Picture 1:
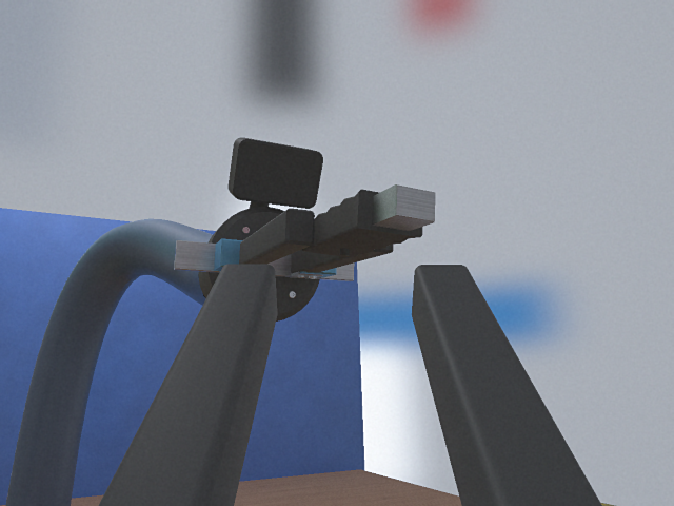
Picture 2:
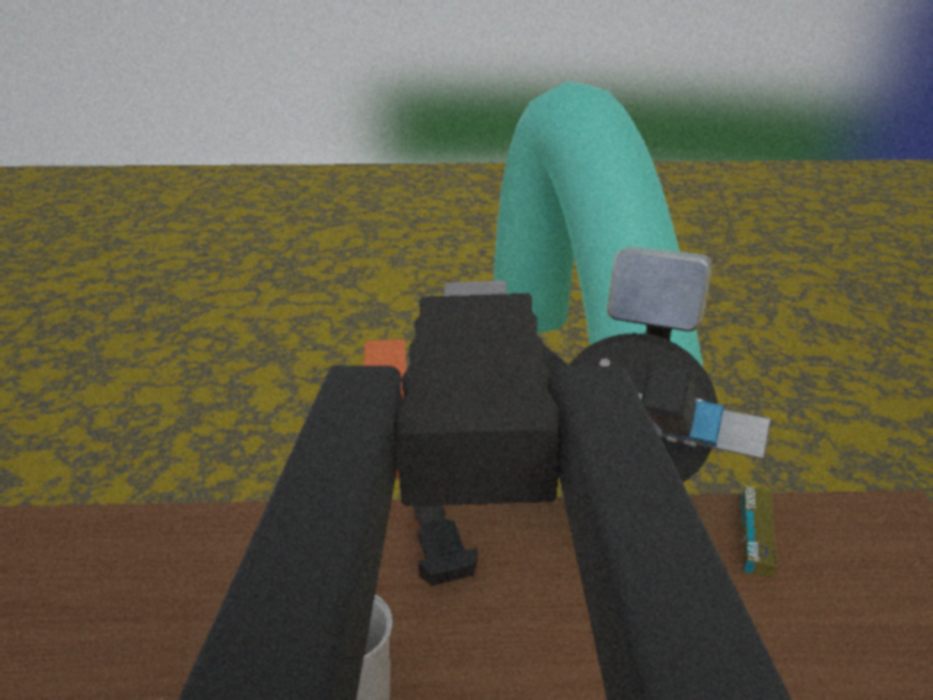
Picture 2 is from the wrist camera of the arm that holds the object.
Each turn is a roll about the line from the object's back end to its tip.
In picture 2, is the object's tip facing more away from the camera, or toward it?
away
